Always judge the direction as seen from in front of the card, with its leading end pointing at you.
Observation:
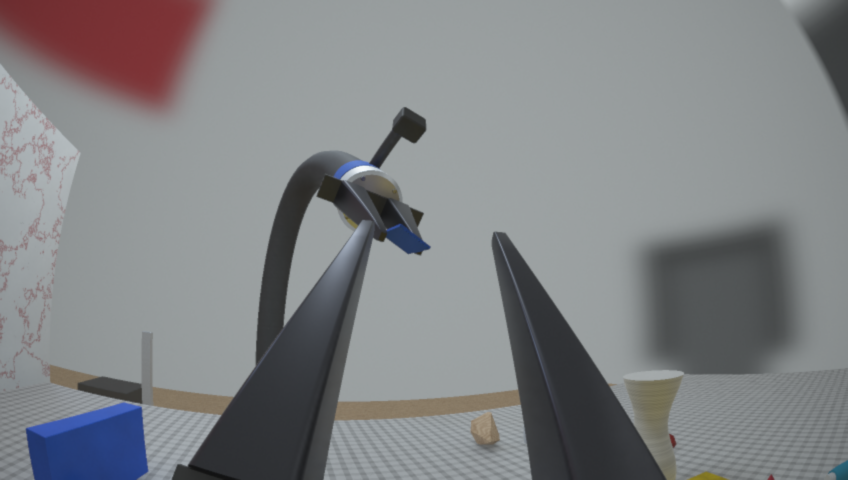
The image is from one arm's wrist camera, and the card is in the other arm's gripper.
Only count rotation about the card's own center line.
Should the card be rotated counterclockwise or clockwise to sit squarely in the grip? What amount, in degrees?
counterclockwise, 17 degrees
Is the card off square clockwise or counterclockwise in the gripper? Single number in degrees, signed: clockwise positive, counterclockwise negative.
17
